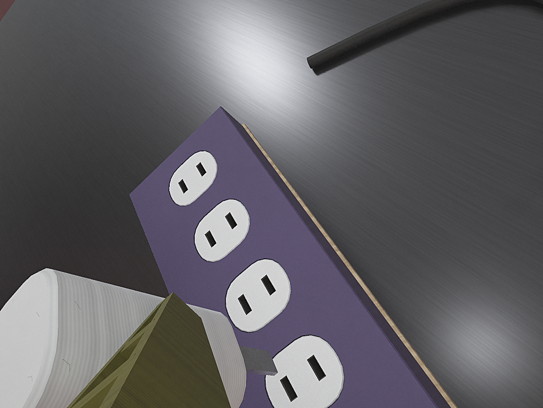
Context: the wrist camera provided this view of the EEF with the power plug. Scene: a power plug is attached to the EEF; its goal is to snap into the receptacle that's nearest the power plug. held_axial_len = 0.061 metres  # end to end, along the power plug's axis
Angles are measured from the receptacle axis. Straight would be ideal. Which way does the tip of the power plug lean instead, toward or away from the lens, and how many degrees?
Toward the lens, 8.5°
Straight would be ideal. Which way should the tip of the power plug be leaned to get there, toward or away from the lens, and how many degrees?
Away from the lens, 8.5°
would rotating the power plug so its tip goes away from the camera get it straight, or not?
yes
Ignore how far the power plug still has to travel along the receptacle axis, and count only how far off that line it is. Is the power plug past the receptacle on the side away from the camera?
No
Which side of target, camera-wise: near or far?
Near.
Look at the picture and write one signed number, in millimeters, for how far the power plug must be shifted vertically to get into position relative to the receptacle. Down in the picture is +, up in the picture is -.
+2.2 mm
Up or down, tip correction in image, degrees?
Up 7.5°
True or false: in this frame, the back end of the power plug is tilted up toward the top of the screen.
True
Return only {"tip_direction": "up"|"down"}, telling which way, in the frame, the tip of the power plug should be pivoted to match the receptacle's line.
{"tip_direction": "up"}
